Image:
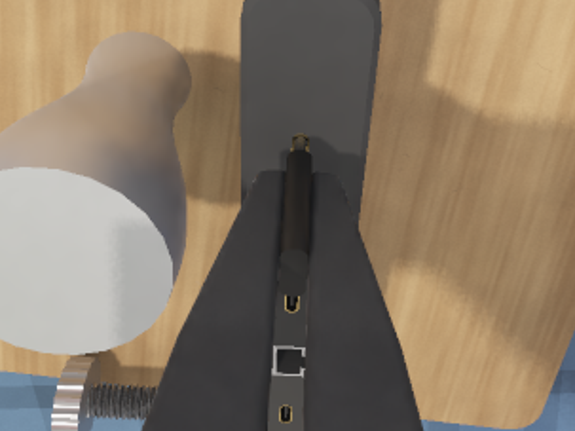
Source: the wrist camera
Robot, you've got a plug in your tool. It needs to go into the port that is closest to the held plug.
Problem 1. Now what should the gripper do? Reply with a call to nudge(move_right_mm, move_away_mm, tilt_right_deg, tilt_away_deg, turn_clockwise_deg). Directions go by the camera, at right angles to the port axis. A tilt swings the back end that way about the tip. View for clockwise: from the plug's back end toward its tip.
nudge(0.0, 0.0, 0, 0, 0)

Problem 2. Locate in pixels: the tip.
(300, 149)

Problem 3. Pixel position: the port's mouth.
(300, 149)

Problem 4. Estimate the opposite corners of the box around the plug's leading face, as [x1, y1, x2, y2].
[294, 136, 306, 163]

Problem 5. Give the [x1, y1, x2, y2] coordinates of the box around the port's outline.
[293, 135, 307, 163]

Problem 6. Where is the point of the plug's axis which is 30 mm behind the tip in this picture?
(294, 259)

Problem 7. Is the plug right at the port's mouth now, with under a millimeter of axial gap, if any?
Yes

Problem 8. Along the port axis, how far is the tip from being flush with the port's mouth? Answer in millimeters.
0.2 mm

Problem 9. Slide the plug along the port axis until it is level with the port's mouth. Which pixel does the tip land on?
(300, 149)

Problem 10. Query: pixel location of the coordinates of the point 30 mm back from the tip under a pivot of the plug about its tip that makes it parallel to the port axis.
(293, 259)

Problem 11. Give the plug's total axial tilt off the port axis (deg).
0°
